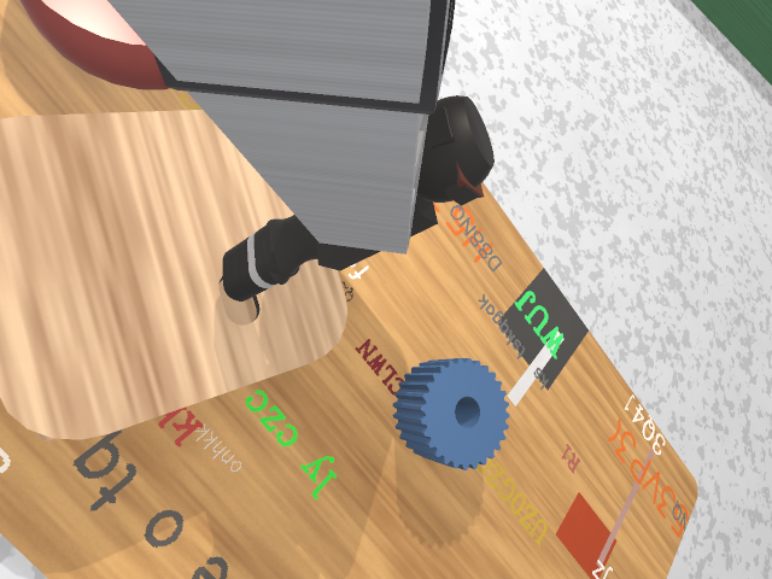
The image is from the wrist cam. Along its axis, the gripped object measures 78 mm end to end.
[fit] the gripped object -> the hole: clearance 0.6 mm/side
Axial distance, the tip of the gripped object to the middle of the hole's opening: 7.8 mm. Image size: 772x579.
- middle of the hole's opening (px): (239, 297)
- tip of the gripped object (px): (236, 276)
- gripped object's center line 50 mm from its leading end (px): (364, 199)
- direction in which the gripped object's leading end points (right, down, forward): [-0.77, 0.31, 0.56]
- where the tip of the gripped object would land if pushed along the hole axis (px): (233, 281)
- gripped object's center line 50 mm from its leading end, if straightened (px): (262, 211)
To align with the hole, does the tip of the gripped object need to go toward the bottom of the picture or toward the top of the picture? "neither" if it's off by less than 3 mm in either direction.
down
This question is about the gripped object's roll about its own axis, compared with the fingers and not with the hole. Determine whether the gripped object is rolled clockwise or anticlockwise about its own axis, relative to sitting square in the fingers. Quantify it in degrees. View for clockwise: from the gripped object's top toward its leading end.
anticlockwise, 30°
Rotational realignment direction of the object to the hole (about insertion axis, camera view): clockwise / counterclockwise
counterclockwise
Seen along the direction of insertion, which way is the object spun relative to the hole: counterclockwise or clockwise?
It's spun clockwise.
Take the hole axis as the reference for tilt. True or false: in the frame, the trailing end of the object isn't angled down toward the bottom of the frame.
True
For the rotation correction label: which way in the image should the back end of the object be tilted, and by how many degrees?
Left, 26°
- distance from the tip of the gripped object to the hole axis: 5.2 mm
